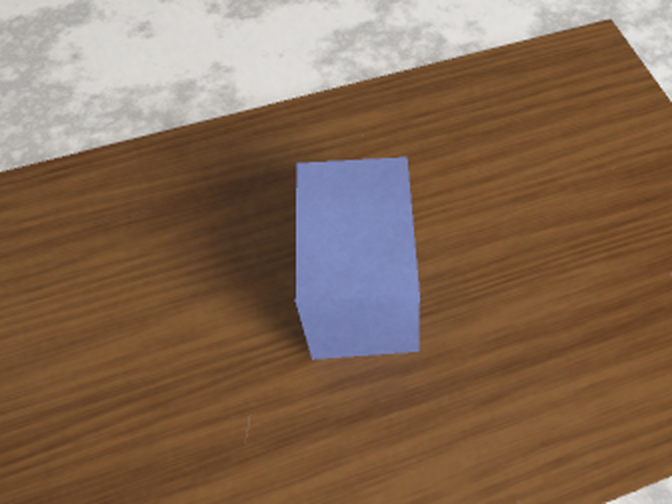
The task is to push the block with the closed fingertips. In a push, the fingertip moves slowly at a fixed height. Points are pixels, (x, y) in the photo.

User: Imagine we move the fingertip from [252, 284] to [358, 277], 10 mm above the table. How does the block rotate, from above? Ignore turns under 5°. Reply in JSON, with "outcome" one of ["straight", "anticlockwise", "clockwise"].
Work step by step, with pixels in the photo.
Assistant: In the photo, it goes mostly right.
The center of mass is at [359, 259]. Projected to the push's height, it's at [361, 276].
The push's line passes through the center of mass.
Pushing right, through the center of mass, slides it with almost no turn.
Answer: {"outcome": "straight"}
